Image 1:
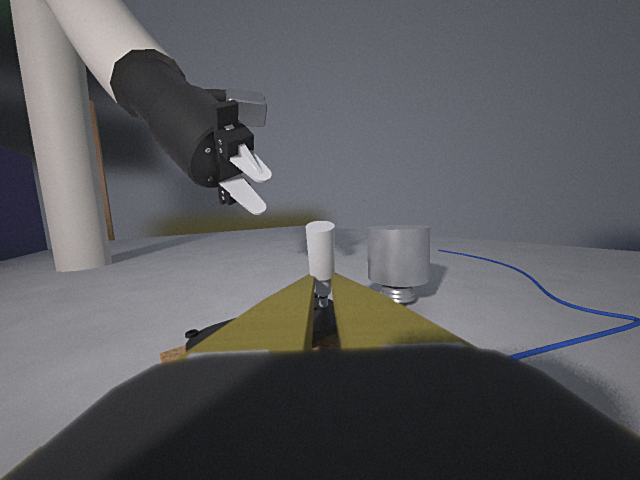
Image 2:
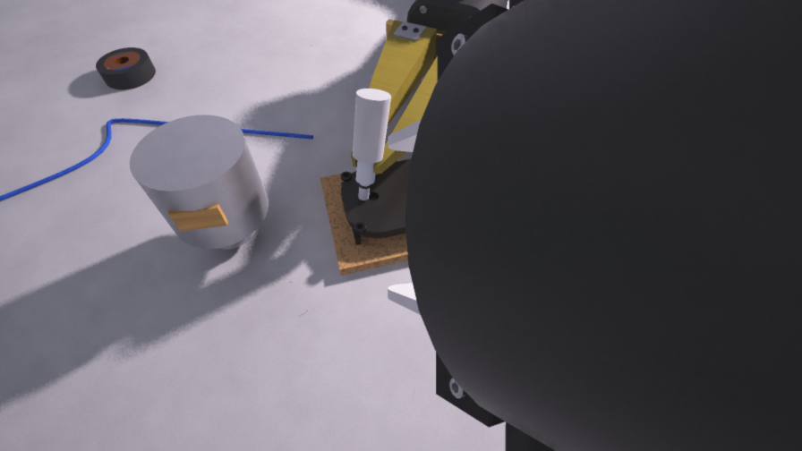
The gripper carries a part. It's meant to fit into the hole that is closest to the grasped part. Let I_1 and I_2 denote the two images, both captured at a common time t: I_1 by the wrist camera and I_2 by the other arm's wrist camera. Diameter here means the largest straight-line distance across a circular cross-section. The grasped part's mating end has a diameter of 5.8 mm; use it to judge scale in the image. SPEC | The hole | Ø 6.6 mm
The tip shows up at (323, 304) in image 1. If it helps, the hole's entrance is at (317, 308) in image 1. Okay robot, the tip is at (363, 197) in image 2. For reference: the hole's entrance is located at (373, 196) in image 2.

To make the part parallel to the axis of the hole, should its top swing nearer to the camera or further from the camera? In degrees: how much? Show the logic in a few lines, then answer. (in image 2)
If it were straight, the part would be seen about 41° from end-on
It's seen about 58° from end-on
Its top leans 58 - 41 = 17° further from the camera, so its tip points nearer to the camera
Answer: Nearer, 17°

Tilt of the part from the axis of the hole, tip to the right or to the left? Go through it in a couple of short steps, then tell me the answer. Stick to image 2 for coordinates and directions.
Tip at (363, 197)
50 mm back along its center line: (372, 111)
If it were straight, that would be at (356, 127)
The difference has a component of 17.2 px to the right
At about 2.1 px/mm, that's 17.2 / 2.1 = 8.2 mm
Its top leans asin(8.2 / 50) = 9° that way, so its tip points to the left
Answer: Left

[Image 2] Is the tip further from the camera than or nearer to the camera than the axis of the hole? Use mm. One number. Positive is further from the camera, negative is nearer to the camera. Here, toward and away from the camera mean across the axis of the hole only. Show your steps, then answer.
Image 2: tip at (363, 197), hole at (373, 196)
Image 1: tip at (323, 304), hole at (317, 308)
Let g be the gap along the axis, d the offset away from image 2's camera, and s the offset to the right in image 2
s ≈ -5.5 mm
In image 2 it looks -0.3 mm out along the axis: 0.66 g + 0.75 d + 0.01 s = -0.3
In image 1 it looks 2.4 mm out along the axis: 0.92 g - 0.35 d - 0.18 s = 2.4
Solving: g = 1.1 mm, d = -1.3 mm
Answer: -1.3

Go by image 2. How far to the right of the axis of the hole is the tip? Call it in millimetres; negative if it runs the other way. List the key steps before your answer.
Tip at (363, 197), hole at (373, 196)
Gap along the axis ≈ 1.1 mm
Pushed straight in, it lands at (363, 198)
Its miss has a component of 9.8 px to the left
Scale that way ≈ 1.77 px/mm
Offset = 9.8 / 1.77 = 5.5 mm
Answer: -5.5
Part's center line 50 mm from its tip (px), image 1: (320, 239)
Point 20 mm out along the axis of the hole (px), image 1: (316, 279)
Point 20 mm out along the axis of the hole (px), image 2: (371, 171)
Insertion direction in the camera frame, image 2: [0.00, 0.60, 0.80]
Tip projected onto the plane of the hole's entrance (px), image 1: (323, 306)

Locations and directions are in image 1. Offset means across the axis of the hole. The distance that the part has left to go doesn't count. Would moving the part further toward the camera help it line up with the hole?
Yes

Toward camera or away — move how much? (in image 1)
3.8 mm toward the camera.

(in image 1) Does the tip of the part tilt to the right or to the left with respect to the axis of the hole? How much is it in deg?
0°

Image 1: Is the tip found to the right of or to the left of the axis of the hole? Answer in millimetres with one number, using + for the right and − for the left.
4.2

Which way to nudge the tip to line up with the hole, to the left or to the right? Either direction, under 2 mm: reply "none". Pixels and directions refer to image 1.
Left
